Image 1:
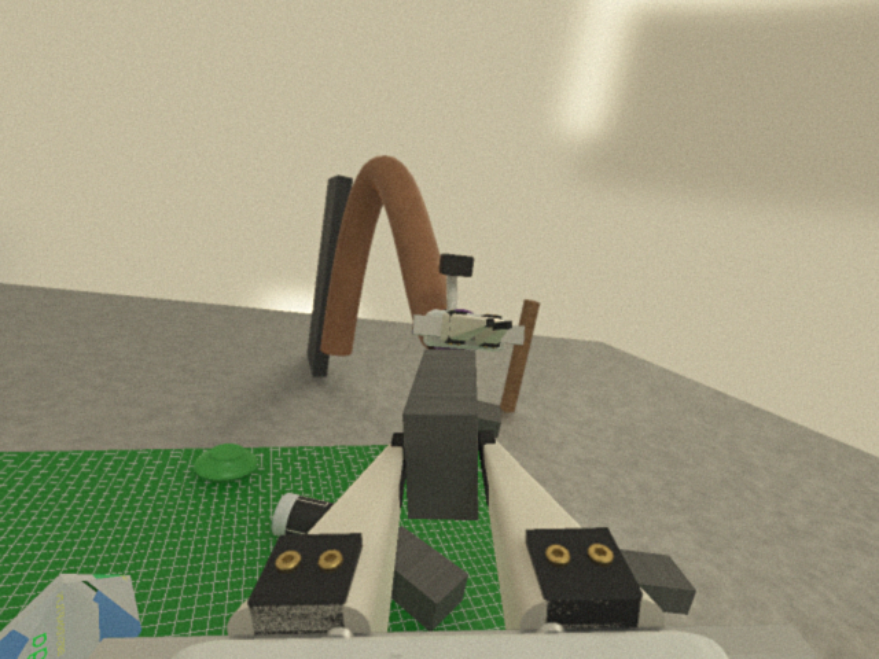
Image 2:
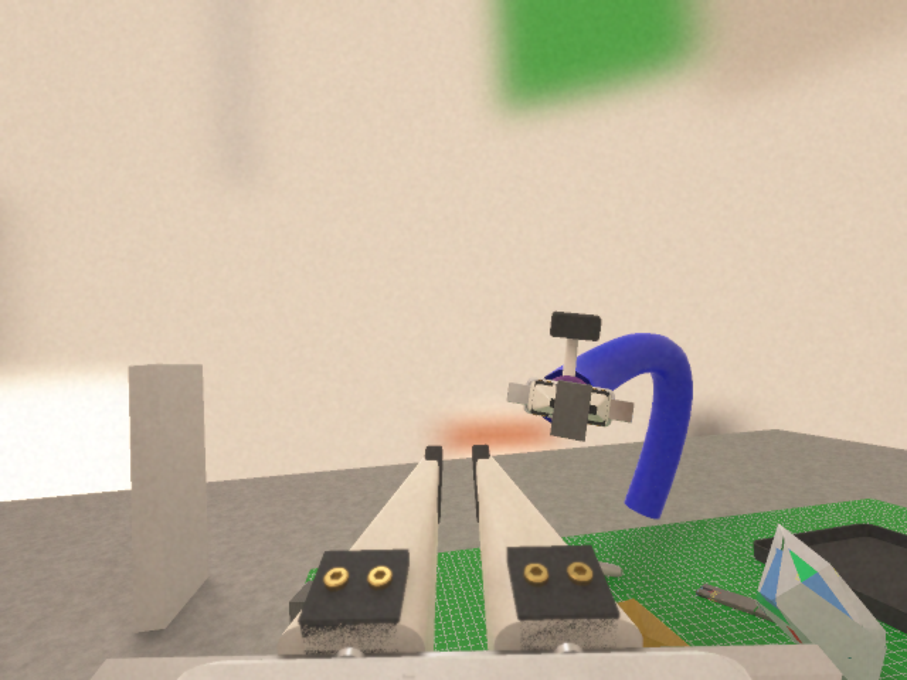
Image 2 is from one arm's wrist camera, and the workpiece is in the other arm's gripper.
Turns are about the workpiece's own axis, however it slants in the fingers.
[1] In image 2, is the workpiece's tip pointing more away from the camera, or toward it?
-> Toward

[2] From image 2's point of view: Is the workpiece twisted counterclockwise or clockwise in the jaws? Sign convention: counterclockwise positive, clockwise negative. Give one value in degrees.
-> 0
